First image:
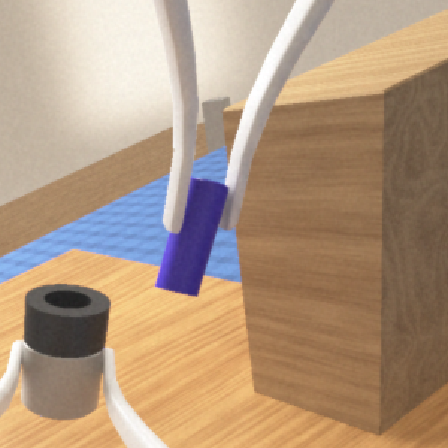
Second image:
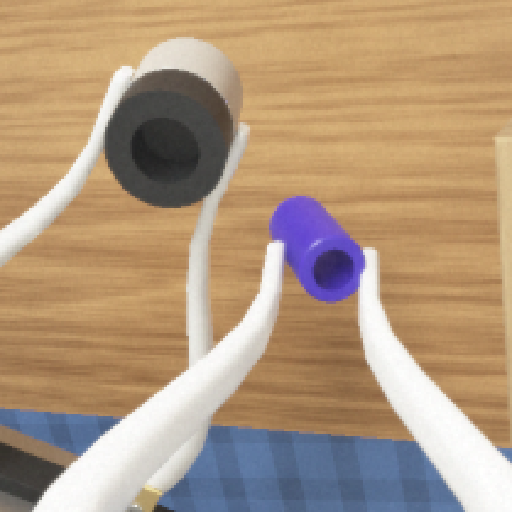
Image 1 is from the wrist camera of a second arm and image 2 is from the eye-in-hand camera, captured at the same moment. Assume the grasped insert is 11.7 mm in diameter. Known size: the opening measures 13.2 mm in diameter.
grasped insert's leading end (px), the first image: (176, 291)
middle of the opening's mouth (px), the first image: (67, 299)
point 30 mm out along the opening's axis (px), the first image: (77, 183)
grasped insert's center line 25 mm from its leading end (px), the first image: (203, 194)
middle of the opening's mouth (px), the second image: (165, 151)
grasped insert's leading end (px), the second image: (299, 226)
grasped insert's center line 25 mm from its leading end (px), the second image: (329, 264)
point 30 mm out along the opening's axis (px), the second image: (136, 221)
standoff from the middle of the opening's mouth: 4.4 mm
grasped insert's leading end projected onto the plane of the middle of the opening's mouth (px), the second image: (300, 216)
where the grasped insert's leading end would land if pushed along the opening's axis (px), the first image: (173, 307)

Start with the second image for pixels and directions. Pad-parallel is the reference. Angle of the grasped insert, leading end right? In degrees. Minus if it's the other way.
-14

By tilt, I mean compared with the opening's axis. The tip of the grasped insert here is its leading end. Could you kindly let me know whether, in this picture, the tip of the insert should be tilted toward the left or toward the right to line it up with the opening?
The tip should be tilted toward the right.

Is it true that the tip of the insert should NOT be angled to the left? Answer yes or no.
yes

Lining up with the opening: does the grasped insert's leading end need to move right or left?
left

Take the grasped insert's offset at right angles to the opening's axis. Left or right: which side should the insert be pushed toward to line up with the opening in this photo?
left

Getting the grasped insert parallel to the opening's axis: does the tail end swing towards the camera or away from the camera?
away

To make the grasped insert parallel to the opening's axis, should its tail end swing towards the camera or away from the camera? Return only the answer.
away

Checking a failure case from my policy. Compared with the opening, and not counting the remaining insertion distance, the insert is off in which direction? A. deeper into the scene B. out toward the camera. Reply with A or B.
A

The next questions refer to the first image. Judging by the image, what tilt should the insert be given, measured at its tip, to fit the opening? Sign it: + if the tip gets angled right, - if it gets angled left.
7°

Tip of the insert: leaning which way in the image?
Left

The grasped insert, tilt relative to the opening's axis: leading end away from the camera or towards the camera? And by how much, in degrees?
towards, 17°
